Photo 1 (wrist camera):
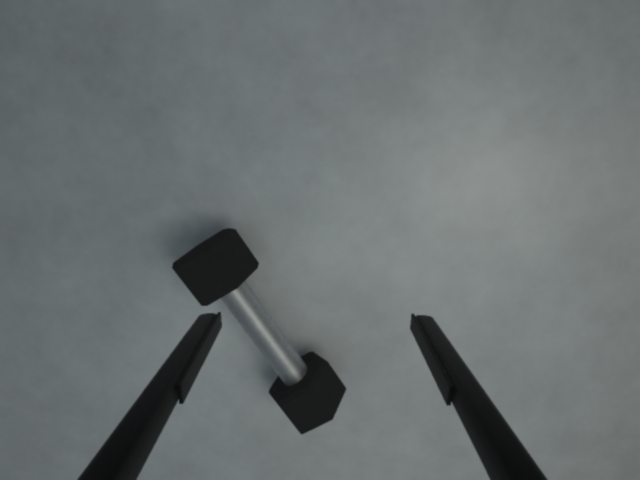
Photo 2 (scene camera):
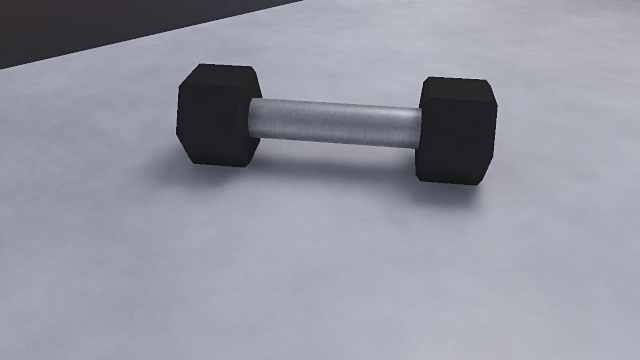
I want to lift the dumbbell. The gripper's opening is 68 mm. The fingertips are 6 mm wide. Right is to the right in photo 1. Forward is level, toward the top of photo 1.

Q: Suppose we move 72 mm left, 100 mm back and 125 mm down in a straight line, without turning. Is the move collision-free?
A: Yes.
